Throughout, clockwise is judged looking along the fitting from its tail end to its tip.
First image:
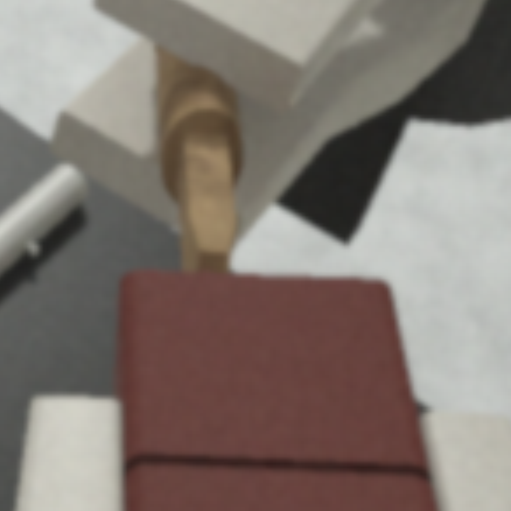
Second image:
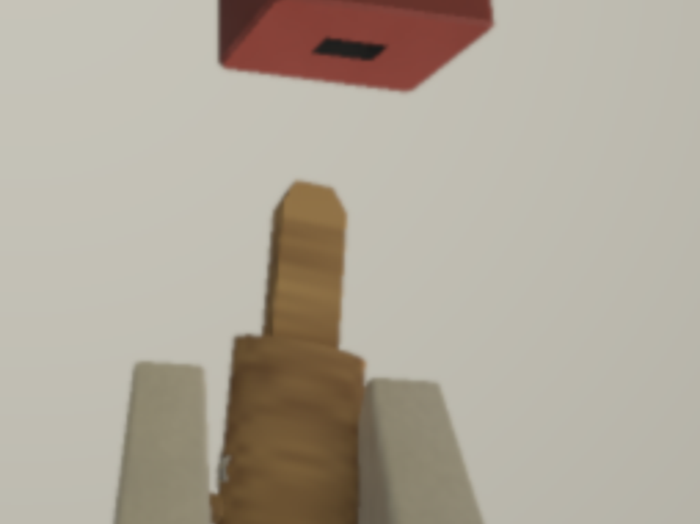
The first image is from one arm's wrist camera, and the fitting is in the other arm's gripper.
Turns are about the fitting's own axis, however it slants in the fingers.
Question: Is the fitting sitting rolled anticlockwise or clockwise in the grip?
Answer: clockwise

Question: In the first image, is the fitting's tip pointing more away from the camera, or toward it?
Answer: toward
